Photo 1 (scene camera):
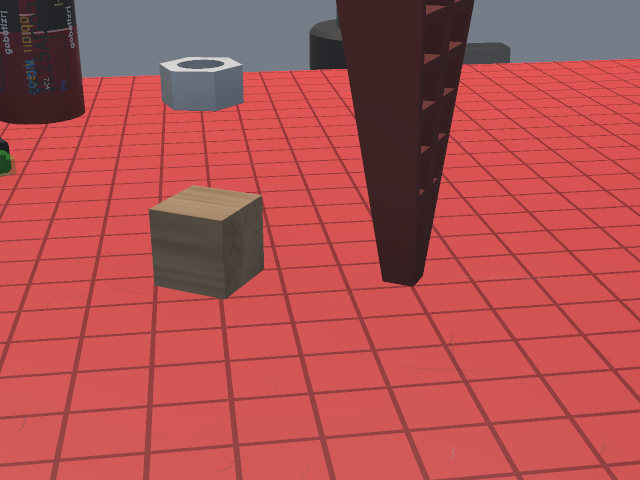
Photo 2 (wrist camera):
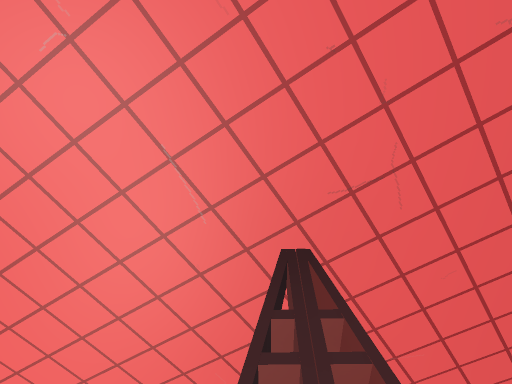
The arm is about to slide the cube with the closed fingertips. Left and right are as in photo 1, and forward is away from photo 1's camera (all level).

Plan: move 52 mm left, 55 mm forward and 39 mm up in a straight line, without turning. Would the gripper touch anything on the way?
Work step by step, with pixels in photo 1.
Path of the gripper's tip: (402, 278) to (228, 98)
Height above the table: 9 mm to 48 mm
Nothing is in the way.
Answer: No.
